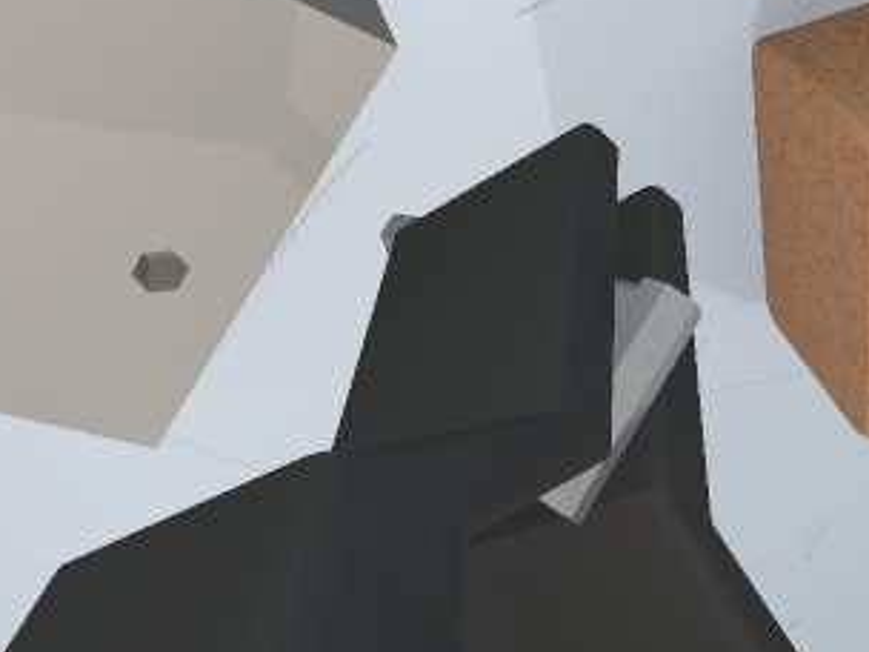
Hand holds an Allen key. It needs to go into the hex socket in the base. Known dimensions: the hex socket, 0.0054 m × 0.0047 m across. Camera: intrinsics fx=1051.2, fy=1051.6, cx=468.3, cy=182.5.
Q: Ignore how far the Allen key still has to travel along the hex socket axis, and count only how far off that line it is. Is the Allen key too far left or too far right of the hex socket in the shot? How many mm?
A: Right, 22.6 mm

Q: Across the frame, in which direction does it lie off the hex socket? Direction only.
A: right

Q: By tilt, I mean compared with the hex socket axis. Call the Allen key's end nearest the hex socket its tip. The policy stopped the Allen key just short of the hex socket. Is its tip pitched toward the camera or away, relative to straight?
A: Its tip is pitched away from the camera.

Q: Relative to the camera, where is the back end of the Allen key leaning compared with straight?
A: Toward the camera

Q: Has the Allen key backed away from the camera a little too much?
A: No

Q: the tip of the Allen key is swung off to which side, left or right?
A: left

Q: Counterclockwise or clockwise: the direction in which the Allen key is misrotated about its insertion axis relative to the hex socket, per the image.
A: clockwise
